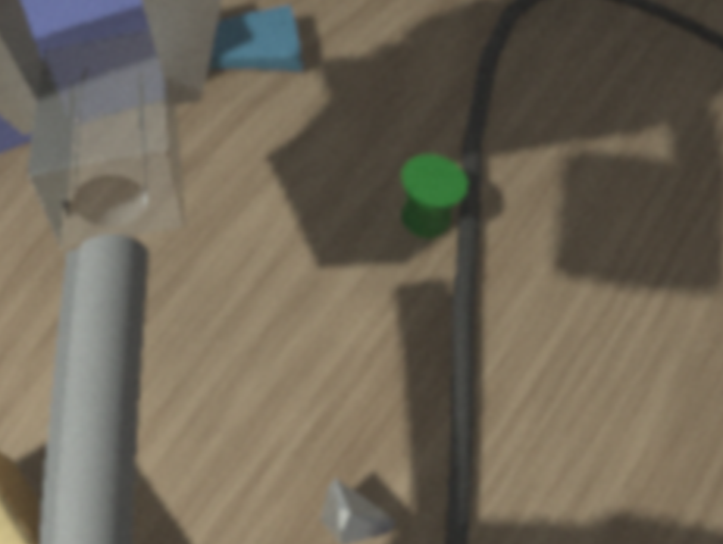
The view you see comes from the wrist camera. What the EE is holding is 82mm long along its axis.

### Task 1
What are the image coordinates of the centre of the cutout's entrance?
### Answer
(109, 201)
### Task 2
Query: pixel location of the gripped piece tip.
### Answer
(114, 253)
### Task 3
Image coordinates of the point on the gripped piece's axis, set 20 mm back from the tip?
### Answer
(104, 371)
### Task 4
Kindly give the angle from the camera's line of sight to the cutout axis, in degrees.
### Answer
42°
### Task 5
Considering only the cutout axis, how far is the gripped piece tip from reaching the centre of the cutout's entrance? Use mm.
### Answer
14.6 mm
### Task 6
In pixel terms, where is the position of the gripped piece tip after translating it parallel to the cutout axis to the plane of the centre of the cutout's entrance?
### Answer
(114, 191)
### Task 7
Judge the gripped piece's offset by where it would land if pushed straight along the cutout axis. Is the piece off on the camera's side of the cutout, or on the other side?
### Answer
the camera's side
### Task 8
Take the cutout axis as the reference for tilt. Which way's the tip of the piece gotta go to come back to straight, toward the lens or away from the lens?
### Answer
Away
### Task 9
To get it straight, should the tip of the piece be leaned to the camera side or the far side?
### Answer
Lean it 11° to the far side.
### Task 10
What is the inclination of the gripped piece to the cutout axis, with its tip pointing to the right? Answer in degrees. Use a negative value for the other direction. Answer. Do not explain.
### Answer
4
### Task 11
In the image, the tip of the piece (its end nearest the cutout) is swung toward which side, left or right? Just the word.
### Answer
right
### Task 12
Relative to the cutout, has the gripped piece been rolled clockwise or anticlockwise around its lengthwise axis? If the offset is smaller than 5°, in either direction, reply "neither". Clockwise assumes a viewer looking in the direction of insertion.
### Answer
clockwise
